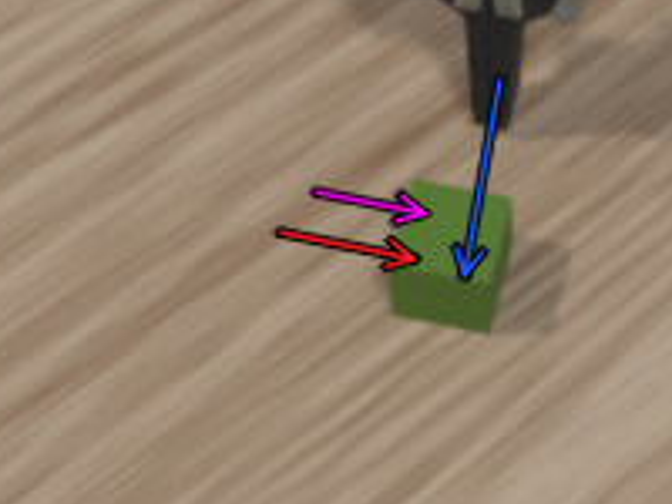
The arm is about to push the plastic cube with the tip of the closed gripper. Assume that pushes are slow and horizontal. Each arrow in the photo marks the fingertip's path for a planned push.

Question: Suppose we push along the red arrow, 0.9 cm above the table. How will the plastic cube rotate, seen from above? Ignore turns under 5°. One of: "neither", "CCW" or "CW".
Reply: neither
